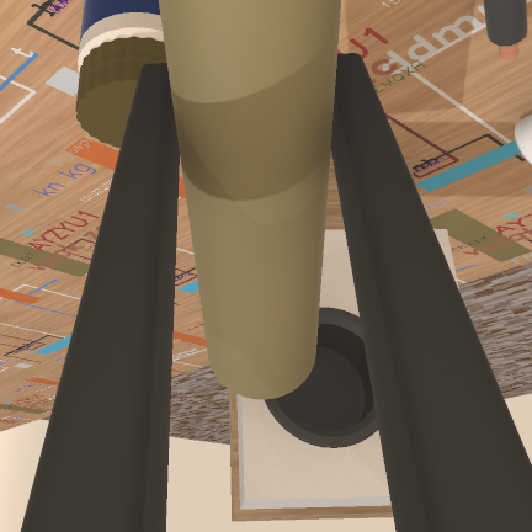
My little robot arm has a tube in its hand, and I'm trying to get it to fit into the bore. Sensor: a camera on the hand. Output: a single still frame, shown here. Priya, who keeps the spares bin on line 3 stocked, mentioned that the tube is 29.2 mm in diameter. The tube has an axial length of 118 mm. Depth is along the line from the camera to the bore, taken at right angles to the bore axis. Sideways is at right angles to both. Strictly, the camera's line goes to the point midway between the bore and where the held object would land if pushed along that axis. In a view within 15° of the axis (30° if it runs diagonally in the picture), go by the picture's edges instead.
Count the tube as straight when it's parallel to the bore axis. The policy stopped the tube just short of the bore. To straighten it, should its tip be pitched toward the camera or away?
Its tip should be pitched away from the camera.
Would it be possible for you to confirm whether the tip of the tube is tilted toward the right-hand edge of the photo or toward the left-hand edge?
It is tilted toward the right-hand edge.
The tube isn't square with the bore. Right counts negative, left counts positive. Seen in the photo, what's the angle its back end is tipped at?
10°
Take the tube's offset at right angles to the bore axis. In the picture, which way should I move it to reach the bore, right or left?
right
